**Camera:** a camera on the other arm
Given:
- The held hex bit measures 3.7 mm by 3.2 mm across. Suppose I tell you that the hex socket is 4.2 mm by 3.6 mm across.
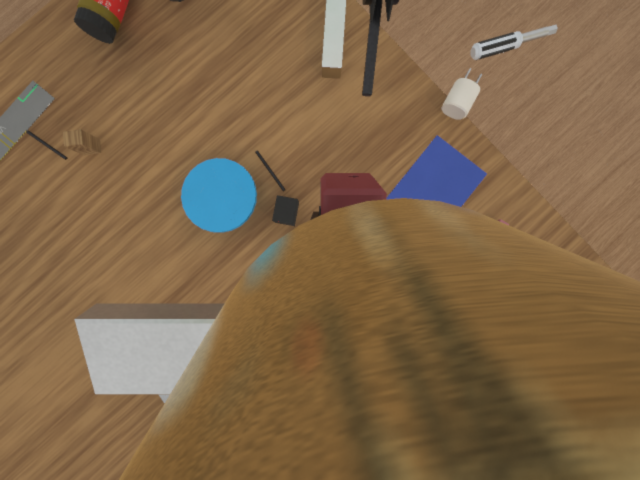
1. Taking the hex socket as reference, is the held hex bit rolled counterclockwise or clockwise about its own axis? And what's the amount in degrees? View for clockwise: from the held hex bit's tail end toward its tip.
Unclear from this view: somewhere between 6° clockwise and 36° counterclockwise. I'd look again from closer, or from another side.

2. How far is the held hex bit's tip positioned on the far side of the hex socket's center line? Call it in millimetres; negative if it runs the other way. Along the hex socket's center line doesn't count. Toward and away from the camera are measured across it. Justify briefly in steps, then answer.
Tip at (366, 95), hex socket at (353, 176)
Gap along the axis ≈ 27.9 mm
Pushed straight in, it lands at (362, 178)
Its miss has a component of 2.4 px closer to the camera
Scale that way ≈ 0.52 px/mm
Offset = 2.4 / 0.52 = 4.6 mm
So: -4.6

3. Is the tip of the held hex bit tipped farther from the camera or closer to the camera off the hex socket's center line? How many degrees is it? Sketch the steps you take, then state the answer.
Tip at (366, 95)
20 mm back along its center line: (374, 27)
If it were straight, that would be at (370, 23)
The difference has a component of 2.7 px farther from the camera
At about 0.84 px/mm, that's 2.7 / 0.84 = 3.2 mm
Its tail end leans asin(3.2 / 20) = 9° that way, so its tip points closer to the camera
So: Closer, 9°
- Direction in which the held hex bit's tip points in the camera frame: [-0.08, 0.97, 0.24]
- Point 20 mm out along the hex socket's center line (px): (355, 120)
